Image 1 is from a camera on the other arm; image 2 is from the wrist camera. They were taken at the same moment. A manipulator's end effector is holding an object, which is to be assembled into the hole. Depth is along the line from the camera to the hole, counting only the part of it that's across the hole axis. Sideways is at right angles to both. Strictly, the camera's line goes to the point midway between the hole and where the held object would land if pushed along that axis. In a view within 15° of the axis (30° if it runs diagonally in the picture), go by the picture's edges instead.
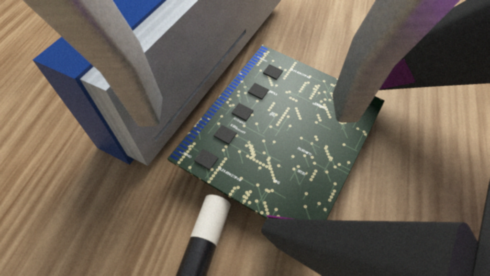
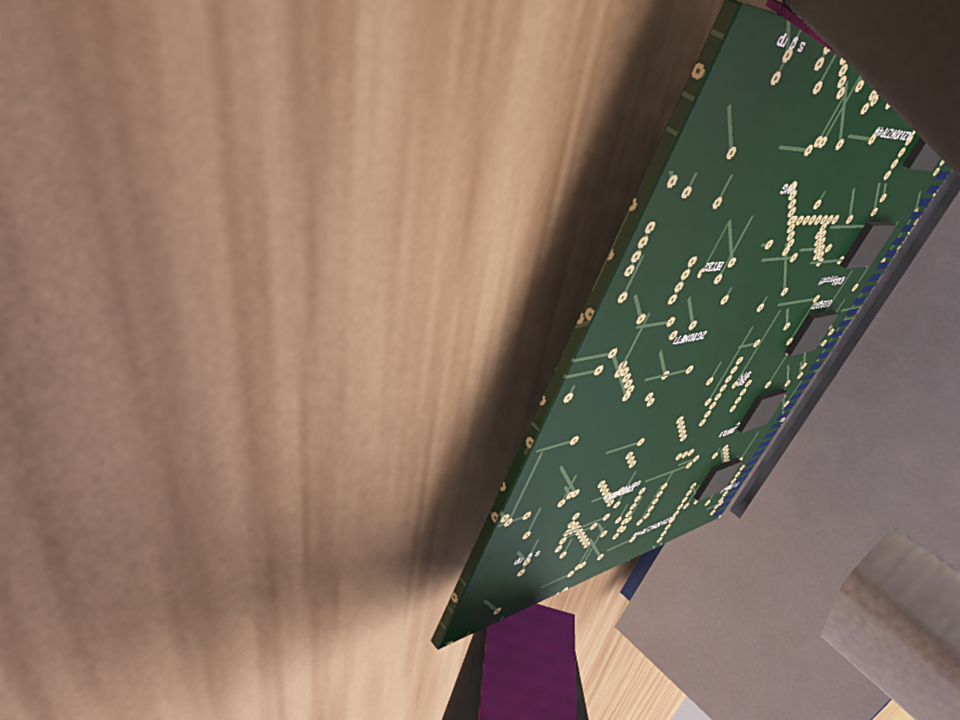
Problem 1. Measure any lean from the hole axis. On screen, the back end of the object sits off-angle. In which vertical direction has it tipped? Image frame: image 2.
Up

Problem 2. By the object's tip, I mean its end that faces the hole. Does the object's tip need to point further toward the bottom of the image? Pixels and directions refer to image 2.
No

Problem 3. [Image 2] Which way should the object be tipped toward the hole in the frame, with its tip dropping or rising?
rising

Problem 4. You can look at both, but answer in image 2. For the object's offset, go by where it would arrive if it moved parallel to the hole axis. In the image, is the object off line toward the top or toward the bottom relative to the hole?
Toward the top

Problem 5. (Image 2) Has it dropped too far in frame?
No

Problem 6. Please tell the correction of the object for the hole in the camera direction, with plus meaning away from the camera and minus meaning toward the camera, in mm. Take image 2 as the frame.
+5 mm

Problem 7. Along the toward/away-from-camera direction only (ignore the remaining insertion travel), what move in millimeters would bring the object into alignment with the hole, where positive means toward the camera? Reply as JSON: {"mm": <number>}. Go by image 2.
{"mm": -5}
